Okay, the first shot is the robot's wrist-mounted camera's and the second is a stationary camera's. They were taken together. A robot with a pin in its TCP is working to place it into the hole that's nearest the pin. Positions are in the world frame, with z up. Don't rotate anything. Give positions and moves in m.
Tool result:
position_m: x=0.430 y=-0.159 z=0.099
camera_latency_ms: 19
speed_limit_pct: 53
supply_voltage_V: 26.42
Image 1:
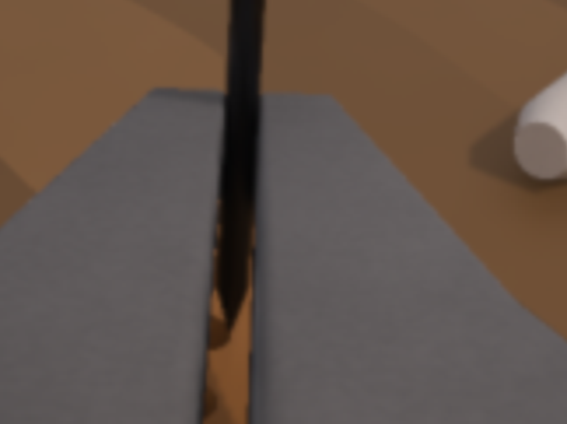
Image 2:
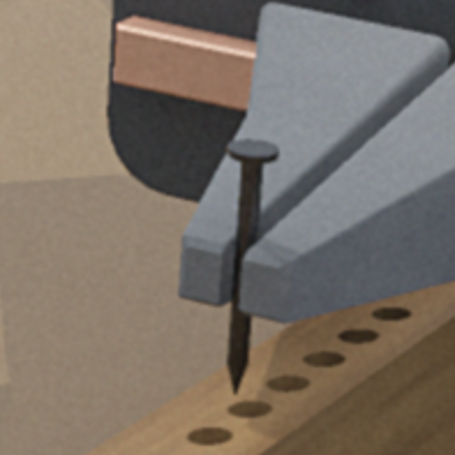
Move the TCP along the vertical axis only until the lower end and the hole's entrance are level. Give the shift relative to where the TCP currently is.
x=0.000 y=0.000 z=-0.001

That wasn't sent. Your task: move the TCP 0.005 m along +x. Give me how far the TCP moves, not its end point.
x=0.005 y=0.000 z=0.000
